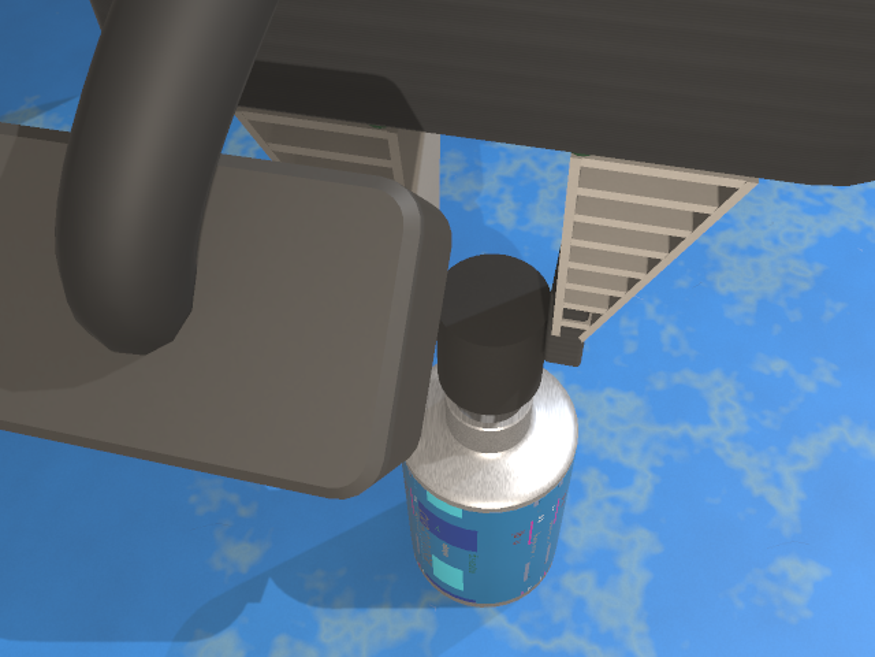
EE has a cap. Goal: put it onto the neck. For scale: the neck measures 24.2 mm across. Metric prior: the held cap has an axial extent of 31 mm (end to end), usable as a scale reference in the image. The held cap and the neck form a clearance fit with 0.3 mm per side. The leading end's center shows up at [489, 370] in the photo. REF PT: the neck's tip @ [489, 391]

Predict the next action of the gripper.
It's lined up and straight, so guide it straight on.
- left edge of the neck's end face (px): [446, 389]
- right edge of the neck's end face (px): [531, 393]
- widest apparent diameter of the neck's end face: 85 px
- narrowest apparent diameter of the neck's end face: 72 px
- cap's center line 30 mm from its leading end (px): [493, 301]
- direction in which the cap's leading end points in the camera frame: [0.02, 0.58, 0.81]
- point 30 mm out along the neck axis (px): [491, 327]
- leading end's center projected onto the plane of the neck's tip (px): [489, 391]
